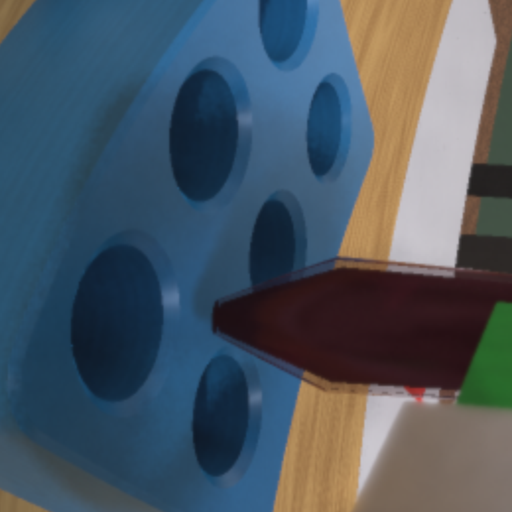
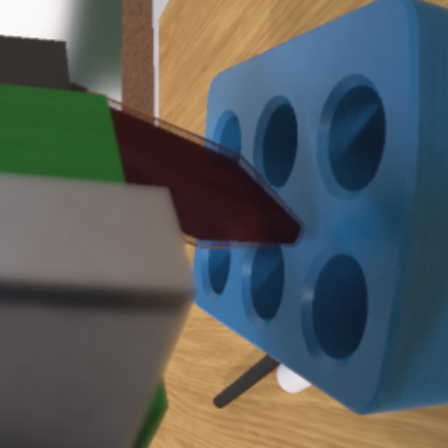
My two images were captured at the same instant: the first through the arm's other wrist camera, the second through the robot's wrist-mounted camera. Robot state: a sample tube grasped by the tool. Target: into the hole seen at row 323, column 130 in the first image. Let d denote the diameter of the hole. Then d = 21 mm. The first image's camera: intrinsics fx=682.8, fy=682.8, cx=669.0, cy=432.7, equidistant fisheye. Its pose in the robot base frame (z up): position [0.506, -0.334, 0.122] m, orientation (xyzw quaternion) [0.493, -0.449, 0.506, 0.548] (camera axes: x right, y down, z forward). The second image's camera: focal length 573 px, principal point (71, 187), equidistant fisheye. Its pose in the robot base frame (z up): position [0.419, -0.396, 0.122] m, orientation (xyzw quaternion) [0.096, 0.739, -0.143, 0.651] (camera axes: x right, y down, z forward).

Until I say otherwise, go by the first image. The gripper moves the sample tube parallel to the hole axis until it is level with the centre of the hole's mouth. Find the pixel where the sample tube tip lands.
(190, 316)
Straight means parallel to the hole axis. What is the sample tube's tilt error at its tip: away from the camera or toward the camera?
The tip is off by 19.7° toward the camera.
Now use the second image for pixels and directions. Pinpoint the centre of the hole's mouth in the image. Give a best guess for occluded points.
(331, 306)
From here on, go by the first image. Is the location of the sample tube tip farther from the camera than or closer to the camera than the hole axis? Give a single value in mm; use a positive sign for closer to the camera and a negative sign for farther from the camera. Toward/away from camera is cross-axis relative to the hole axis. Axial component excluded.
-15.4
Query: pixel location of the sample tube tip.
(215, 317)
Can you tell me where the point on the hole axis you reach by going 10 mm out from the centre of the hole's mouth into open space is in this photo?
(186, 325)
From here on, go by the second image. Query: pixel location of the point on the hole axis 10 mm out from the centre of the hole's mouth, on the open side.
(287, 306)
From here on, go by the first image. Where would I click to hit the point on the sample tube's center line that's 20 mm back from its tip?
(340, 325)
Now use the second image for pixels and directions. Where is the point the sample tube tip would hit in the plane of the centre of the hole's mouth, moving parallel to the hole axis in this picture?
(318, 236)
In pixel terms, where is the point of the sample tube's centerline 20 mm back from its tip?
(211, 197)
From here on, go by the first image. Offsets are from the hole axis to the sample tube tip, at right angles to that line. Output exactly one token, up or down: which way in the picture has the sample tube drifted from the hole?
up
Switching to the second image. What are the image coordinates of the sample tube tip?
(298, 235)
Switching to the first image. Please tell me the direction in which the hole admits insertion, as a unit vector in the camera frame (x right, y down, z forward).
[-0.99, -0.09, -0.11]
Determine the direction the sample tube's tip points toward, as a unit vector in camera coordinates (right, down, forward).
[-0.90, -0.05, -0.44]
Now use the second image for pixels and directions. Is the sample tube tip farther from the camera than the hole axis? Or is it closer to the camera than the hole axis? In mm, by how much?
6.5 mm farther
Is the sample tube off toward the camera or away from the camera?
away from the camera
